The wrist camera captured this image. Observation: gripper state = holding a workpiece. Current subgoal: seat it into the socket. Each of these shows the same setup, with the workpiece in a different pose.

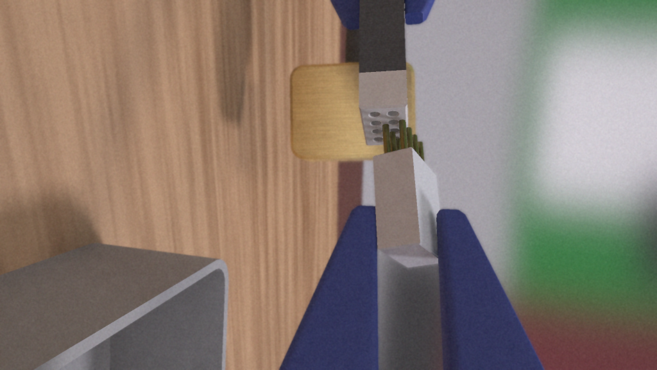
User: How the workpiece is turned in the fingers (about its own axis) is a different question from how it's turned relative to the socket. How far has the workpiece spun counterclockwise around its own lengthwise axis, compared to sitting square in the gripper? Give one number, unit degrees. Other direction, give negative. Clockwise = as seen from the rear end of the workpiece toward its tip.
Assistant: +30
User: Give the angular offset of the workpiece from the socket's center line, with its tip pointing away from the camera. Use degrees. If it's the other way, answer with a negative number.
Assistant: 0
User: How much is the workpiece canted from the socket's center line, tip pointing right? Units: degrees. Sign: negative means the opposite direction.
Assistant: -3
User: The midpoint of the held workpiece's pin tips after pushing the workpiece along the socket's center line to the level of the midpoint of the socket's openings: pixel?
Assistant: (403, 132)

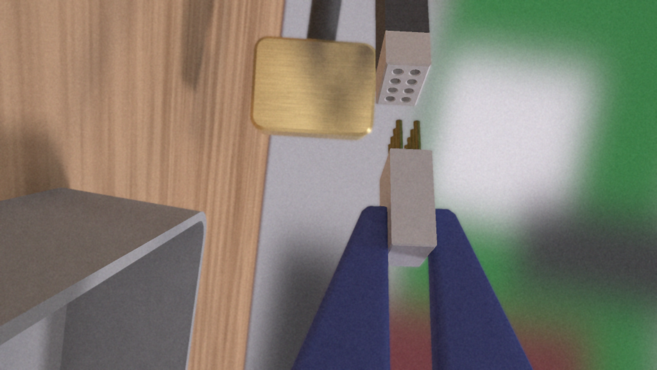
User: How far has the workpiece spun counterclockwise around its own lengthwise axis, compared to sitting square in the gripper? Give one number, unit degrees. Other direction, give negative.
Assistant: 0
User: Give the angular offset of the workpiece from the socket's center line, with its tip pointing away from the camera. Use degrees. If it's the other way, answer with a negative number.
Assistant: 0
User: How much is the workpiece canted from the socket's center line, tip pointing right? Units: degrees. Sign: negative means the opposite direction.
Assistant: 0
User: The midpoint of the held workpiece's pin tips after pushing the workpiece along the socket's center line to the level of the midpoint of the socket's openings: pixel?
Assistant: (401, 86)

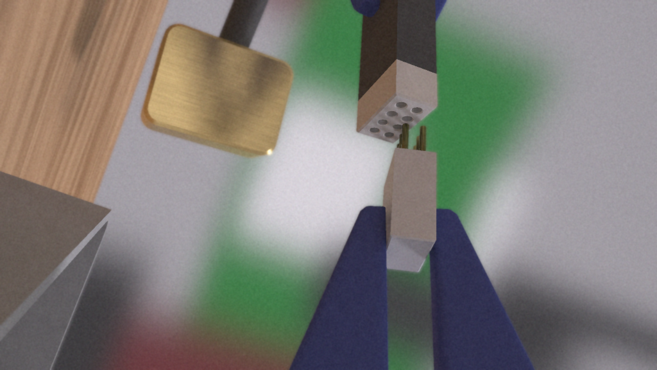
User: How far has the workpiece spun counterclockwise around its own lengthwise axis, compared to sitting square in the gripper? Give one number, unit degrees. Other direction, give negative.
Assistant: 0
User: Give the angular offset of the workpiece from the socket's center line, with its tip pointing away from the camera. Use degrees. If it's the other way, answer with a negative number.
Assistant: +5
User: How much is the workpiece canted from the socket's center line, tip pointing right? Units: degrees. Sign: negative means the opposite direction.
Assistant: +1
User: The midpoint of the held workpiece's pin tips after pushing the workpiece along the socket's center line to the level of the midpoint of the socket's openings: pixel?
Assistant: (409, 138)

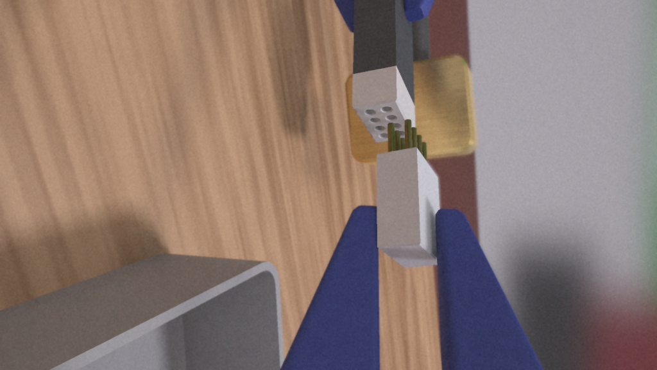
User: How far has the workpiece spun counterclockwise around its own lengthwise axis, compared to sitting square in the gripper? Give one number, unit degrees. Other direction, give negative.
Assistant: +28
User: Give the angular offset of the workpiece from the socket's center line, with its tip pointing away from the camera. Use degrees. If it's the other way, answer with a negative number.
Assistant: -1
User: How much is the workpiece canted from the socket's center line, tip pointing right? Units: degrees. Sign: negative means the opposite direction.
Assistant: 0
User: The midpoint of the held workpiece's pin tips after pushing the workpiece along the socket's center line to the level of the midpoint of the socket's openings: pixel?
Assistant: (407, 121)

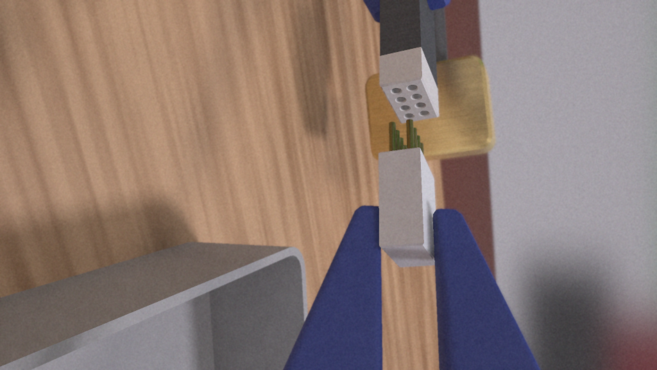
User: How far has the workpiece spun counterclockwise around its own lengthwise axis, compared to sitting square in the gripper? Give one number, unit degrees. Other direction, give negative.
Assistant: +23
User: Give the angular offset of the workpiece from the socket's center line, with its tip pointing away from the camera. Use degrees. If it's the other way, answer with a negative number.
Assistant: -3
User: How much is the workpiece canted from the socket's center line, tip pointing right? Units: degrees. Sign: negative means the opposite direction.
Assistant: 0
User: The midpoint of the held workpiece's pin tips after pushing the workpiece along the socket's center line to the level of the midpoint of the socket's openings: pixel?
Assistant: (405, 91)

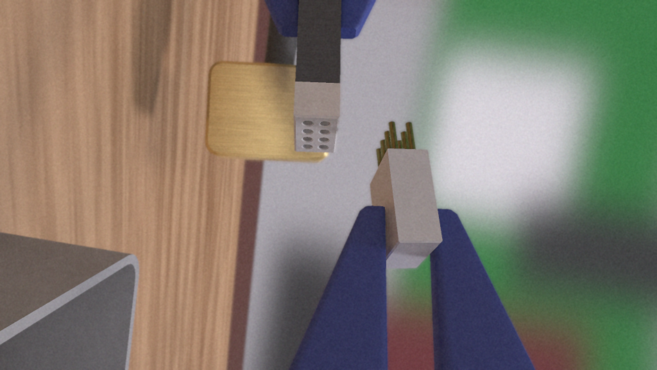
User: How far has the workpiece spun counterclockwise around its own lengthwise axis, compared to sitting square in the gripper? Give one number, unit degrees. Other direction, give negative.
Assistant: -6
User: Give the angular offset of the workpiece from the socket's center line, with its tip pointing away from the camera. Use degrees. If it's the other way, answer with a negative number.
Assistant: +3
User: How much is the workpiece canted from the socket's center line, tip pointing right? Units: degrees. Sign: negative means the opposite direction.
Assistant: -4
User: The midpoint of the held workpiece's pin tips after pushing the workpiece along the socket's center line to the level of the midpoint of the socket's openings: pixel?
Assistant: (393, 133)
